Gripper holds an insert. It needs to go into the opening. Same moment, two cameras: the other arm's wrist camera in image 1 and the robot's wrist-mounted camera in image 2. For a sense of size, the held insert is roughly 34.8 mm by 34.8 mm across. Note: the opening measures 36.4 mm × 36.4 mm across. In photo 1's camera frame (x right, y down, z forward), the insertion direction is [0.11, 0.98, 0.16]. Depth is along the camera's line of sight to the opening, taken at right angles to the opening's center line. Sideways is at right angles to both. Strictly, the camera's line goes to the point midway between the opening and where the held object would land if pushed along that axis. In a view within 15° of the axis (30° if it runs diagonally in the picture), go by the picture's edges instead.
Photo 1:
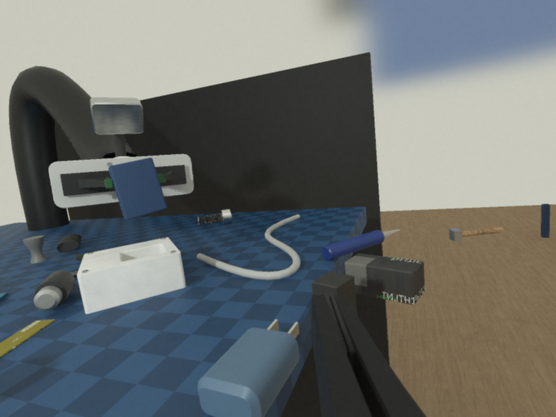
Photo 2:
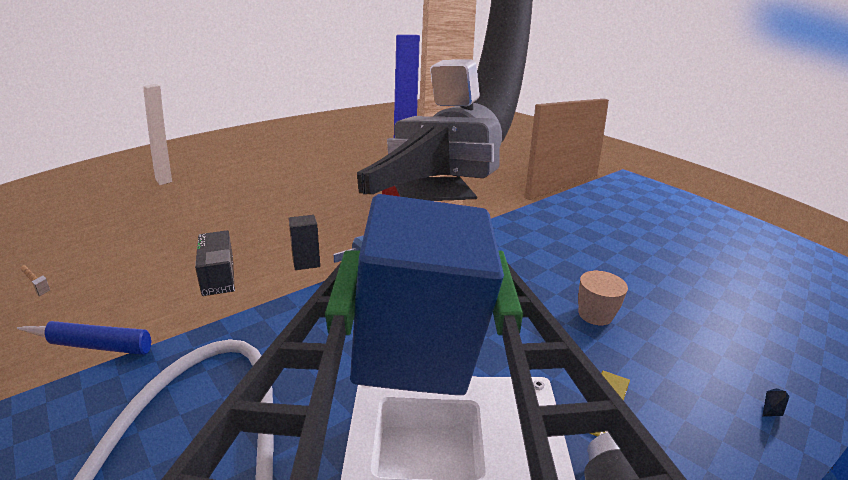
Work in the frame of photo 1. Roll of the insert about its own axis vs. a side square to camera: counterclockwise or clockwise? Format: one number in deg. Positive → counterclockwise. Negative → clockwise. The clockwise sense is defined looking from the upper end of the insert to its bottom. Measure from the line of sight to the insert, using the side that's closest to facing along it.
4
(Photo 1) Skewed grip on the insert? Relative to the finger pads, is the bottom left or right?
Right
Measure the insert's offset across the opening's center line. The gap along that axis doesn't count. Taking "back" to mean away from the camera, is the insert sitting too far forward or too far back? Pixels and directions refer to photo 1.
too far forward
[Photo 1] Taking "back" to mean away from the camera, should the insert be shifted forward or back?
back
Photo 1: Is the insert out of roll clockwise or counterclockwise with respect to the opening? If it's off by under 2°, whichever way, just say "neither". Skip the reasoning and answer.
neither
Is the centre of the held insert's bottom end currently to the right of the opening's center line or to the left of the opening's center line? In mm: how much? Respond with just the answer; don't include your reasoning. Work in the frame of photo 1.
Right, 8.0 mm
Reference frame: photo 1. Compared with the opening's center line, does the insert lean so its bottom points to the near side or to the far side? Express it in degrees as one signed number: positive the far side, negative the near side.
-5
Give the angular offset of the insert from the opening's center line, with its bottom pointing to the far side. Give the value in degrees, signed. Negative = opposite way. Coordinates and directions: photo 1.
-5
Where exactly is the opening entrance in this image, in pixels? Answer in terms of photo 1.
(142, 252)
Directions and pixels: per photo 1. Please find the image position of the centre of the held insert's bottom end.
(145, 214)
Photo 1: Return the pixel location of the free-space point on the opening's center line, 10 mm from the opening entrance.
(140, 241)
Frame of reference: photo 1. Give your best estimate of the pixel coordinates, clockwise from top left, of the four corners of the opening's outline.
(120, 252), (160, 243), (166, 251), (121, 261)
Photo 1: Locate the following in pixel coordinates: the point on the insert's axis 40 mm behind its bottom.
(131, 170)
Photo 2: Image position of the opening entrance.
(428, 436)
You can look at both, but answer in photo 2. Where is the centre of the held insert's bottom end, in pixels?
(410, 351)
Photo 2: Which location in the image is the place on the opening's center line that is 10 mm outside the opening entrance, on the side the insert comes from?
(430, 418)
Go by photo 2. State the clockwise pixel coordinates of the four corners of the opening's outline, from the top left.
(382, 398), (476, 401), (483, 478), (372, 475)
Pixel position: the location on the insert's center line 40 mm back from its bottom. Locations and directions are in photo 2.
(429, 247)
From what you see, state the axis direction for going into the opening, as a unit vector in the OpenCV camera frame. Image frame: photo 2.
[-0.04, 0.89, 0.45]
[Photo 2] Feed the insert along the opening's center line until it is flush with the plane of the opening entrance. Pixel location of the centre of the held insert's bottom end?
(408, 422)
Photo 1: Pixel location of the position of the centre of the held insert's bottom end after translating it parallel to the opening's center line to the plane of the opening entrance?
(152, 251)
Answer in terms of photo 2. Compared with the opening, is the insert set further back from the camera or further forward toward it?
Further back
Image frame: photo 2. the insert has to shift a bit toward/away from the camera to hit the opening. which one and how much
toward, 6.4 mm
